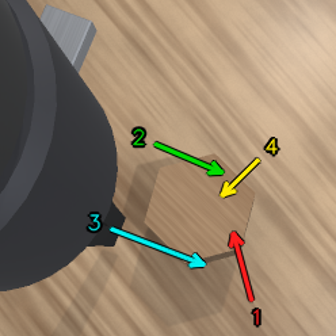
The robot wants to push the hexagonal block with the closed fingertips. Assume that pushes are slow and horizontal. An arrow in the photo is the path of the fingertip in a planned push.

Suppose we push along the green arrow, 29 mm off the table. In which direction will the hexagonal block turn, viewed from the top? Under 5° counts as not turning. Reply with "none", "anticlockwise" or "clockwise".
clockwise
